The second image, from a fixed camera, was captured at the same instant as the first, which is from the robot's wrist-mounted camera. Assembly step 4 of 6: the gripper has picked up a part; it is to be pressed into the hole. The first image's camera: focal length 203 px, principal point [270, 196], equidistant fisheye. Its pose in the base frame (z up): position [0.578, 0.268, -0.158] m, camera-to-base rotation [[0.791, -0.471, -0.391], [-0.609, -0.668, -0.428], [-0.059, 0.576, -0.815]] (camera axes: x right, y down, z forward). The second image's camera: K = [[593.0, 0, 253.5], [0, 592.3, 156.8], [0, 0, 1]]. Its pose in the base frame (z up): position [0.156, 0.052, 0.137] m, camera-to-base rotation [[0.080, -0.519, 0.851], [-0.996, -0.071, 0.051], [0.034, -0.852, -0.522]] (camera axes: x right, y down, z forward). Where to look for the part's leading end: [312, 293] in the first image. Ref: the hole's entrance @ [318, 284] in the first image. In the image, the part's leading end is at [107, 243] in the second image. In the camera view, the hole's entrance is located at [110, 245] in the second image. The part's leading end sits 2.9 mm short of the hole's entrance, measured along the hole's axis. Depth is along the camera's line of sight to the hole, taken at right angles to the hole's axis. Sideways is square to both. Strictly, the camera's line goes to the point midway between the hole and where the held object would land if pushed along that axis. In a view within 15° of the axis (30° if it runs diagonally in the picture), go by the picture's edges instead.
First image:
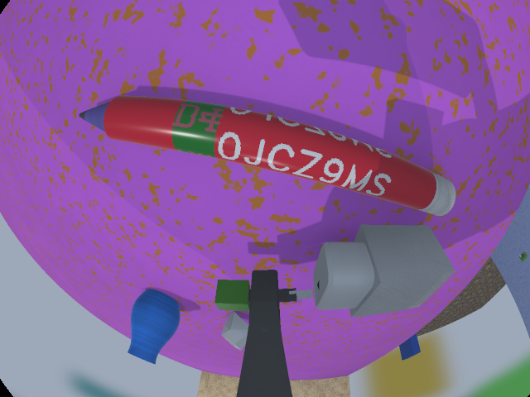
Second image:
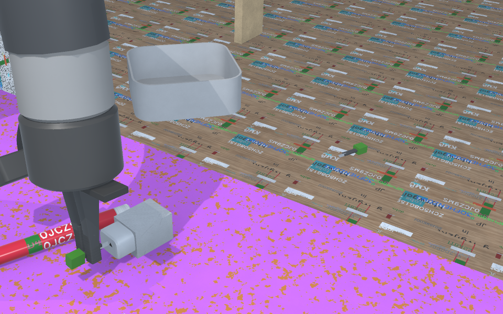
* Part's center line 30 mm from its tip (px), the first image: [239, 295]

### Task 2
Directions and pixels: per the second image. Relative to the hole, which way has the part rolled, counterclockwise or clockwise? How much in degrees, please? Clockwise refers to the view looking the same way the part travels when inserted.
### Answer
Unclear from this view: somewhere between 36 deg clockwise and 19 deg counterclockwise. I'd look again from closer, or from another side.
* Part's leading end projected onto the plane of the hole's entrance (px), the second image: [110, 241]
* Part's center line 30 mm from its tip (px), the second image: [77, 257]
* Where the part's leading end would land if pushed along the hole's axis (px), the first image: [319, 293]
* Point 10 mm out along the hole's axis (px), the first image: [295, 284]
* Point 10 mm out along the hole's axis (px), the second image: [100, 250]

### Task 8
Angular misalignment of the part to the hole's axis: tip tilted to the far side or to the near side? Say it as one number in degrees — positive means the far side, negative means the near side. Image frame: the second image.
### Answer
+5

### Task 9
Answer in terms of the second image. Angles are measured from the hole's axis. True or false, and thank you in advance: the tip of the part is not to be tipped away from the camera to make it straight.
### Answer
True

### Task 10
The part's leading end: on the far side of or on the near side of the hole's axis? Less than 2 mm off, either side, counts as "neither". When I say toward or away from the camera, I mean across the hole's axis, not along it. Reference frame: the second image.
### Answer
Near side

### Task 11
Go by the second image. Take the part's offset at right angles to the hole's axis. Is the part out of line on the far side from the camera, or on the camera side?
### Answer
On the camera side, 3.1 mm.
